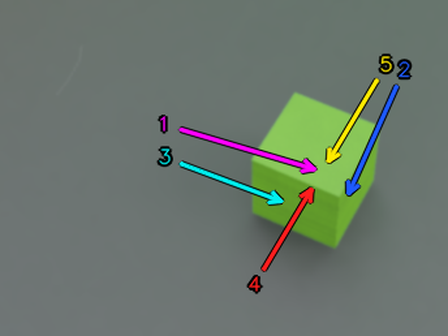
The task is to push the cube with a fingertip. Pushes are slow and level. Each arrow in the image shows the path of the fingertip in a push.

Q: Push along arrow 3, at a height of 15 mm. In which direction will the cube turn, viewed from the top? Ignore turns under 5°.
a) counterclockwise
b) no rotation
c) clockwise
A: a
